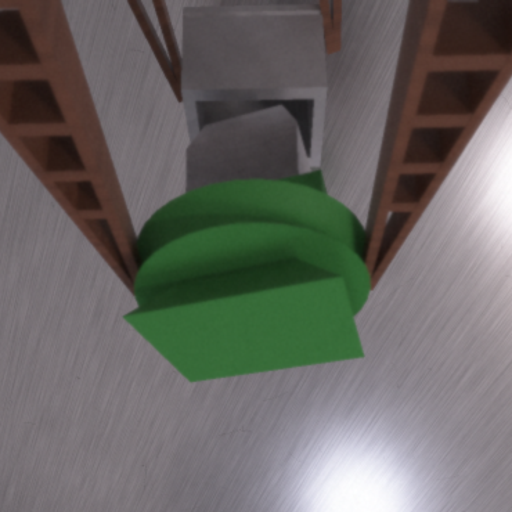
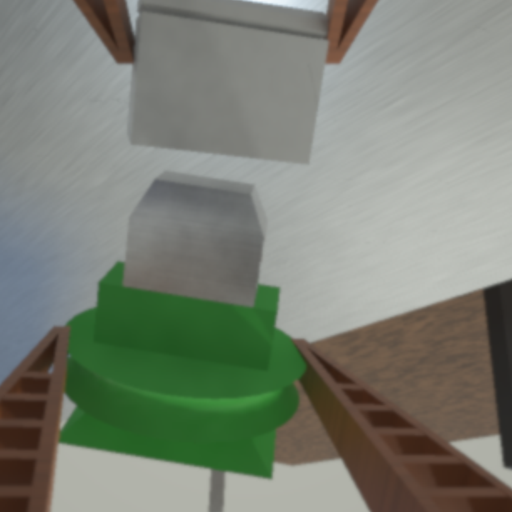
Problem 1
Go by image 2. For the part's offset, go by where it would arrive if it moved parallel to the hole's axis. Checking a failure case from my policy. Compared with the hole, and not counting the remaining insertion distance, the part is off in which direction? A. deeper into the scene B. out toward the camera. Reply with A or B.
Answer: B
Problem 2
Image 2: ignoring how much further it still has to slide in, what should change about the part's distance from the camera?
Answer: make it farther
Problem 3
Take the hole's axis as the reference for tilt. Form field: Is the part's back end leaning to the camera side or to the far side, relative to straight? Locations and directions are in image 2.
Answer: The back end leans 2° to the far side.
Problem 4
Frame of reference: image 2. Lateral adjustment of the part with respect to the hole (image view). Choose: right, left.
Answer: Right
